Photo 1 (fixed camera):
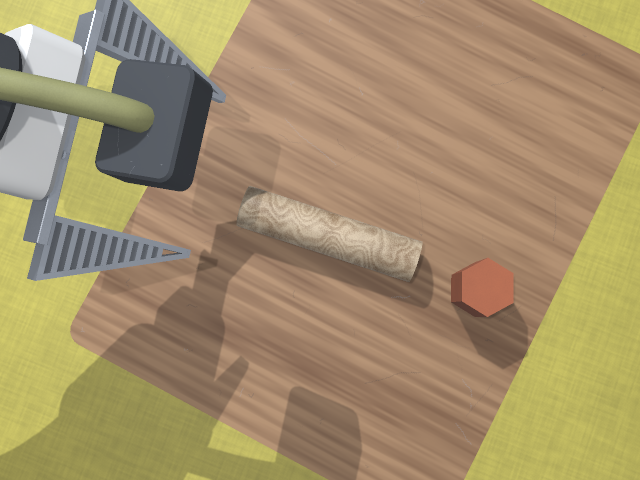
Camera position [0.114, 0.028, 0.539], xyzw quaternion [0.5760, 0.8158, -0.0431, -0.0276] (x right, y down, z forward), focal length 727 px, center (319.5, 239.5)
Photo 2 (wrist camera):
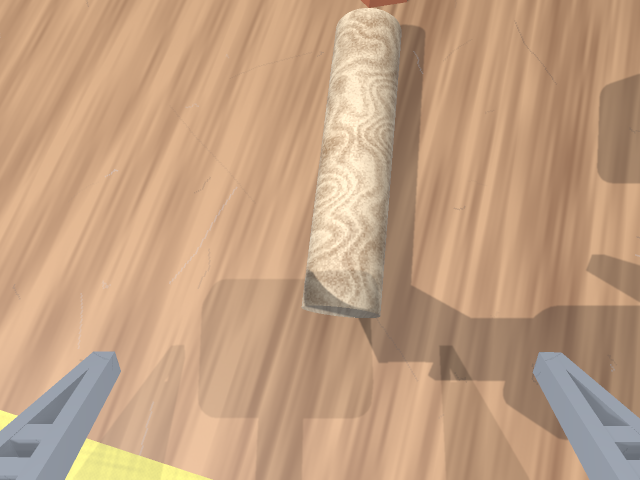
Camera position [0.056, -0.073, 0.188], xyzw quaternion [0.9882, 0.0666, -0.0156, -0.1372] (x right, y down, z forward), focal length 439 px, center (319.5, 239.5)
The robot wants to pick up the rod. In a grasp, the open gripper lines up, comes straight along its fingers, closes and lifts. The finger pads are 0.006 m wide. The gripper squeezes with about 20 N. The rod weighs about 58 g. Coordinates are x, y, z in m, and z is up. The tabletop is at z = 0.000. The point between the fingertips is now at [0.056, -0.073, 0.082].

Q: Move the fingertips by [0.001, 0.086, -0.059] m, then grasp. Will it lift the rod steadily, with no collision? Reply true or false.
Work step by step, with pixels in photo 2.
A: Open fingertips: [238, 149] and [472, 148]
Their height above the table: 0.023 m
Way in: clear.
The fingers overlap it by 0.015 m from their tips.
Width at the pads: 0.028 m
Once gripped, the pads press on it about 15° from head-on.
Weight: about 58 g
Center of mass: [355, 159]
The pads can hold that.
Answer: true
